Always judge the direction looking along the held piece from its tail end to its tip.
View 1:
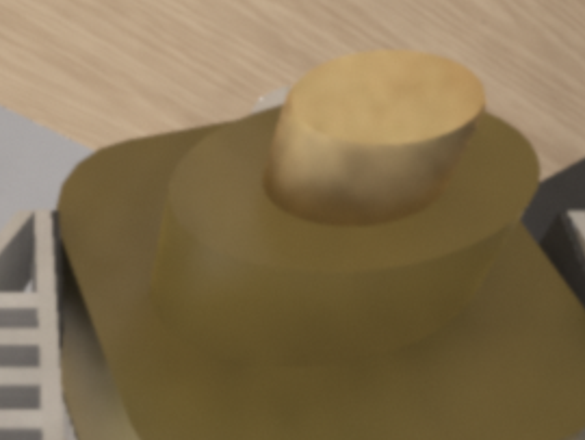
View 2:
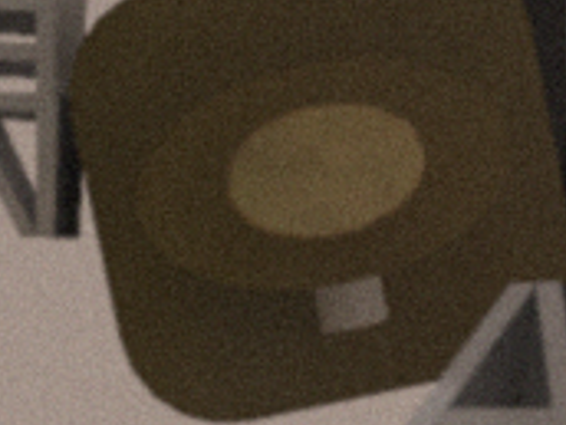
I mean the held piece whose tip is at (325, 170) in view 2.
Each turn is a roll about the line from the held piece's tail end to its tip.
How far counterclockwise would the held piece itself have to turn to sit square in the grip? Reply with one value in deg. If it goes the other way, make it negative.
14
